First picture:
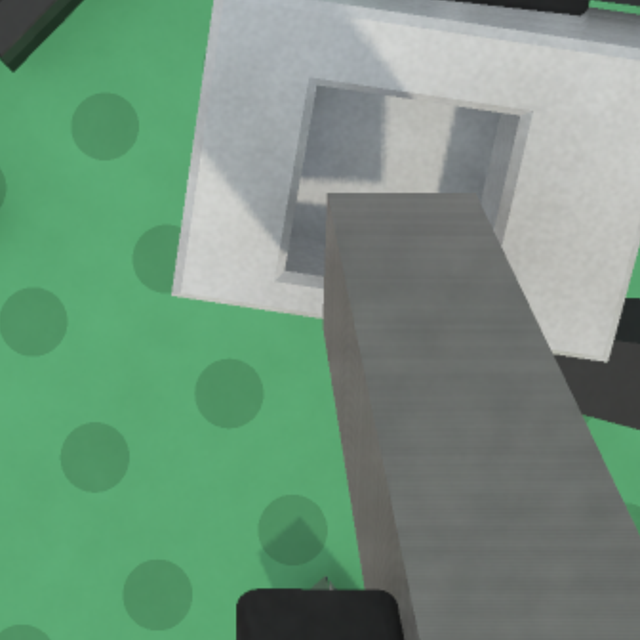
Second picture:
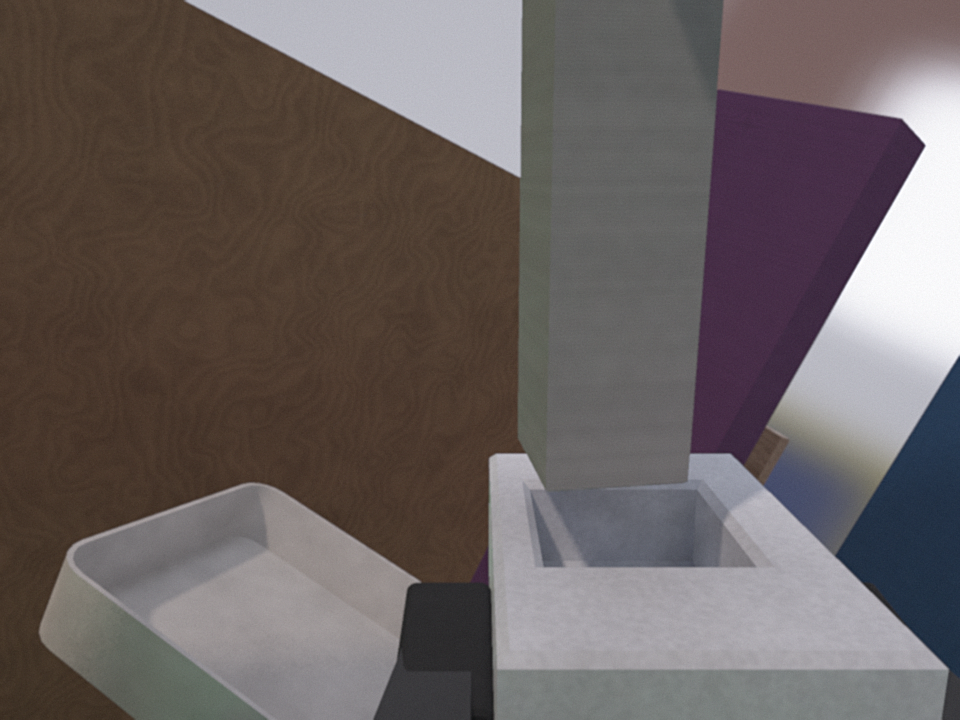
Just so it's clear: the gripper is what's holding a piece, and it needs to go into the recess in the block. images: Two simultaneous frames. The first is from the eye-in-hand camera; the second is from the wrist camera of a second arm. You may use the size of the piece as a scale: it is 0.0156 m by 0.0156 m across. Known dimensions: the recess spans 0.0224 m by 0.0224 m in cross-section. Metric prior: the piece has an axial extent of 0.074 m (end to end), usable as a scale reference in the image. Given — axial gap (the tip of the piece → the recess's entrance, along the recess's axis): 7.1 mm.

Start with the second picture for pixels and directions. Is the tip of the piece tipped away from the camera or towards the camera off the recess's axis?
away
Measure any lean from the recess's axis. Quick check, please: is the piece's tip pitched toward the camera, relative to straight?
No
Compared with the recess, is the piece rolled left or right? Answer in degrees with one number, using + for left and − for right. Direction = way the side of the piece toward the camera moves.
-8
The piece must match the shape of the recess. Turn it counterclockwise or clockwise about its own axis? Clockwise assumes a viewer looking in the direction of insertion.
clockwise
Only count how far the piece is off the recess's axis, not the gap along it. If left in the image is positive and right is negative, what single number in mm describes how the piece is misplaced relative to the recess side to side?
+4.3 mm
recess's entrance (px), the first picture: x=400, y=198
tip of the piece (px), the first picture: x=397, y=259
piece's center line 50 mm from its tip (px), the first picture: x=481, y=539
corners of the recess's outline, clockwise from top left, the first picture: x=317, y=87, x=521, y=118, x=479, y=304, x=284, y=274
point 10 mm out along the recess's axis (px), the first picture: x=407, y=233
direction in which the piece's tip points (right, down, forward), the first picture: [0.01, -0.35, 0.94]
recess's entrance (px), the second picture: x=630, y=517
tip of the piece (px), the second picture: x=596, y=460
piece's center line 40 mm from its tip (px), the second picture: x=610, y=97
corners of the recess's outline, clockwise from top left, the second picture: x=529, y=482, x=697, y=482, x=761, y=562, x=544, y=562
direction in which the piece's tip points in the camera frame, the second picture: [0.00, 0.97, 0.26]
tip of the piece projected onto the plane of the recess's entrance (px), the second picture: x=594, y=517
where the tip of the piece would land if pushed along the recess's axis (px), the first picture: x=392, y=234
